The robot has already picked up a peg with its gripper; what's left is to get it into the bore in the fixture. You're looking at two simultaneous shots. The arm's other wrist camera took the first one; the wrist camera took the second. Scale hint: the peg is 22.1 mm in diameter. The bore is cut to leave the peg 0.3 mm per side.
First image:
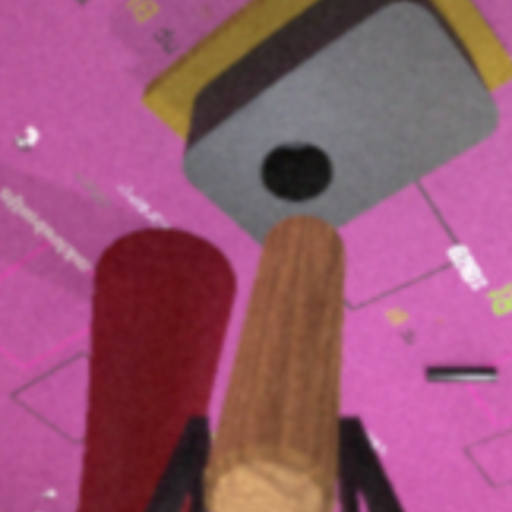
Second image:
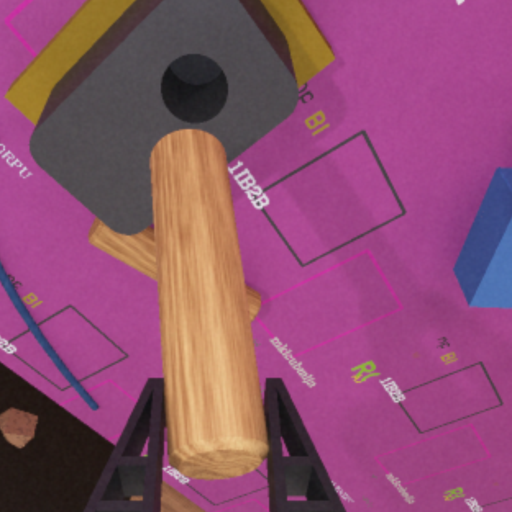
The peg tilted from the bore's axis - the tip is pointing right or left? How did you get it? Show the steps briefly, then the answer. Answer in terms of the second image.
Tip at [187, 156]
50 mm back along its center line: [202, 293]
If it were straight, that would be at [181, 259]
The difference has a component of 23.4 px right
At about 4.1 px/mm, that's 23.4 / 4.1 = 5.7 mm
Its rear end leans asin(5.7 / 50) = 7° that way, so its tip points left
Final answer: Left
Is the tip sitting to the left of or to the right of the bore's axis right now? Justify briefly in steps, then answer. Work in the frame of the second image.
Tip at [187, 156], bore at [194, 90]
Gap along the axis ≈ 41.8 mm
Pushed straight in, it lands at [191, 96]
Its miss has a component of 2.6 px left
Scale that way ≈ 2.96 px/mm
Offset = 2.6 / 2.96 = 0.9 mm
Final answer: Left
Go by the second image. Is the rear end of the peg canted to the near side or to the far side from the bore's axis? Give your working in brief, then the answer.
Tip at [187, 156]
50 mm back along its center line: [202, 293]
If it were straight, that would be at [181, 259]
The difference has a component of 36.8 px to the far side
At about 3.26 px/mm, that's 36.8 / 3.26 = 11.3 mm
Its rear end leans asin(11.3 / 50) = 13° that way, so its tip points to the near side
Final answer: Far side
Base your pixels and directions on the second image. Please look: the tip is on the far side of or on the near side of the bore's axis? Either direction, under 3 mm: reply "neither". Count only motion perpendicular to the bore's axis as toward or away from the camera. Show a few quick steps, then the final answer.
The second image: tip at [187, 156], bore at [194, 90]
The first image: tip at [304, 250], bore at [296, 172]
Let g be the gap along the axis, d the offset away from the second image's camera, and s the offset to the right in the second image
s ≈ -0.9 mm
In the second image it looks 17.6 mm out along the axis: 0.37 g + 0.93 d = 17.6
In the first image it looks 20.9 mm out along the axis: 0.54 g - 0.83 d - 0.12 s = 20.9
Solving: g = 41.9 mm, d = 2.2 mm
Final answer: neither
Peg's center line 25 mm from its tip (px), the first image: [298, 294]
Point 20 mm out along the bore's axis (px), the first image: [298, 209]
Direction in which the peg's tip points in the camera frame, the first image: [0.09, -0.61, 0.79]
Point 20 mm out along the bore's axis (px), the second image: [193, 116]
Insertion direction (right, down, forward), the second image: [0.00, -0.74, 0.67]
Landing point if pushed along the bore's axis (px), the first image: [300, 166]
